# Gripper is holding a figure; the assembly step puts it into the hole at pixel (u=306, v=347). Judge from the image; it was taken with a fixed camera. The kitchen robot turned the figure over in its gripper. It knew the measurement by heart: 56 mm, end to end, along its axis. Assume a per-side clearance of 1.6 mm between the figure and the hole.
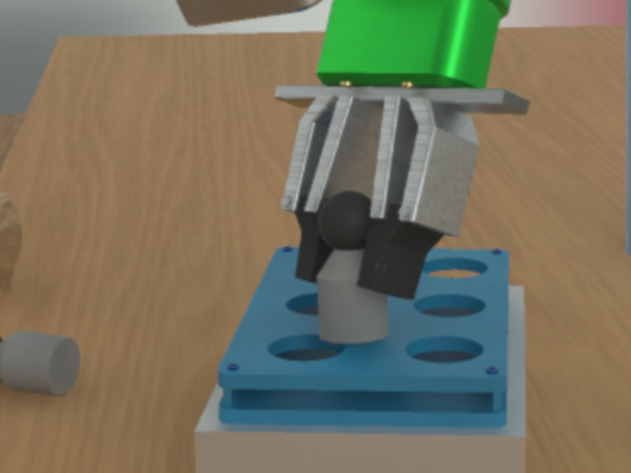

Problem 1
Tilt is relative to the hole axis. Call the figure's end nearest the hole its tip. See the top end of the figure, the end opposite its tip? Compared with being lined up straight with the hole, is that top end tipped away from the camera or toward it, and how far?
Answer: Away from the camera, 8 degrees.
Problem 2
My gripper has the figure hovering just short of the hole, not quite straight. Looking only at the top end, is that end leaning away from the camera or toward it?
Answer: Away from the camera.
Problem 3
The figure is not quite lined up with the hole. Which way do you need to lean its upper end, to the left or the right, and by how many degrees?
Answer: To the right, 2°
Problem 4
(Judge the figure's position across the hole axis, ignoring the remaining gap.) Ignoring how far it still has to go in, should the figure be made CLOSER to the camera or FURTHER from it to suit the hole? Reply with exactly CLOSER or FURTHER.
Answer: CLOSER
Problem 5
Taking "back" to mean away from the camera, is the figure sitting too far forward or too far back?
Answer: too far back
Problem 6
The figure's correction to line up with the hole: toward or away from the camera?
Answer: Toward
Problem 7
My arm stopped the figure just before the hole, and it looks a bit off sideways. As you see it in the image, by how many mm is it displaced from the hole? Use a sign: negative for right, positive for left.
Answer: -18.2 mm
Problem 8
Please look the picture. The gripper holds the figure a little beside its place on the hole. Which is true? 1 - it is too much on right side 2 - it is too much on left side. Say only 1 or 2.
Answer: 1
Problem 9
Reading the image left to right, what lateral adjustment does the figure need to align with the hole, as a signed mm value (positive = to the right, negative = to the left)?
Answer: -18.2 mm
